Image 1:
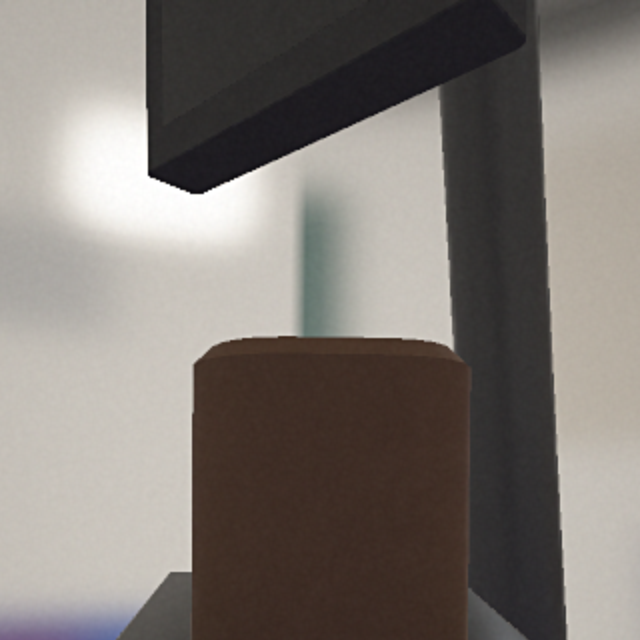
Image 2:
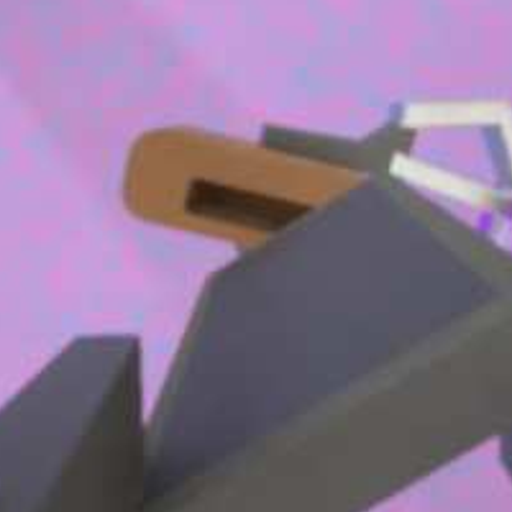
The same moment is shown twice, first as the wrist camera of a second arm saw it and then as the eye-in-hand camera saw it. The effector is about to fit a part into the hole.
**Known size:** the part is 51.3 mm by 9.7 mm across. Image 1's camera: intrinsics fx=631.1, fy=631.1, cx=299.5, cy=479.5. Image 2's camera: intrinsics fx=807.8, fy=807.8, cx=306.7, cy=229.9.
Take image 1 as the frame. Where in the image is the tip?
(301, 121)
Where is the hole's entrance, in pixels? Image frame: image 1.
(296, 382)
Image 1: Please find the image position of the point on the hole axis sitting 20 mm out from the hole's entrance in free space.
(297, 226)
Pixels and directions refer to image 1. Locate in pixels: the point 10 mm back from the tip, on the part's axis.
(301, 35)
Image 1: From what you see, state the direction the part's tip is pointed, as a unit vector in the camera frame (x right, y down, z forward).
[0.00, 1.00, 0.02]
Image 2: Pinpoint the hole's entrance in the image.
(278, 216)
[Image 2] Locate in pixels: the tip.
(303, 239)
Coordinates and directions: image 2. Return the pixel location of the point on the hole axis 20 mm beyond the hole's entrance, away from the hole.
(277, 227)
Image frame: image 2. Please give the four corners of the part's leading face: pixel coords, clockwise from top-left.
(203, 277), (384, 166), (405, 200), (224, 310)
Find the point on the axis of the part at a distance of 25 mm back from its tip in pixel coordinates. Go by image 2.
(307, 259)
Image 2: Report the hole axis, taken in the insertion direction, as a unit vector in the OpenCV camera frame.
[-0.03, -0.15, 0.99]
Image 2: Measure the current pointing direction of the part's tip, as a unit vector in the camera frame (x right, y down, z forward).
[-0.04, -0.16, 0.99]
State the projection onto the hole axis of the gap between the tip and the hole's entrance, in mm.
29.8
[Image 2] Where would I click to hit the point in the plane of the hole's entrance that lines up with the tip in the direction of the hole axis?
(301, 222)
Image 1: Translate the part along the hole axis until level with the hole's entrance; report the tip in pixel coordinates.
(299, 374)
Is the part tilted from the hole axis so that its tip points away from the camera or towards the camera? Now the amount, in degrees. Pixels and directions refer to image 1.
1 degree away
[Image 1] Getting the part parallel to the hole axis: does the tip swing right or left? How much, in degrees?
0 degrees
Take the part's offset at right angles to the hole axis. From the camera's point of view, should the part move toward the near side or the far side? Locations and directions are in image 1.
Toward the far side.
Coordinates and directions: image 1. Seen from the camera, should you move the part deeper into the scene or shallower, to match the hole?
Deeper
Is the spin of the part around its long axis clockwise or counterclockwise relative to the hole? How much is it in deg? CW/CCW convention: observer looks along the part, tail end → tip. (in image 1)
46 degrees counterclockwise
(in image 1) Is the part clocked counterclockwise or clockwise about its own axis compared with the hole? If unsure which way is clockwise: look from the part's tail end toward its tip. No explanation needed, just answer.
Counterclockwise
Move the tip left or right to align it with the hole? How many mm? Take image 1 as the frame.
0.3 mm left
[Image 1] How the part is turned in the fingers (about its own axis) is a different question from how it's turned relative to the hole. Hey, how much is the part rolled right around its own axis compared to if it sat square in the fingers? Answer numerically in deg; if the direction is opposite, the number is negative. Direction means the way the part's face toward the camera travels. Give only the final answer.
31
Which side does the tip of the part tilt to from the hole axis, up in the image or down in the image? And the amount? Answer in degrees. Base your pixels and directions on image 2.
1 degree up
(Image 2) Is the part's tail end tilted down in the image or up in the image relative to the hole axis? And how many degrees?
1 degree down
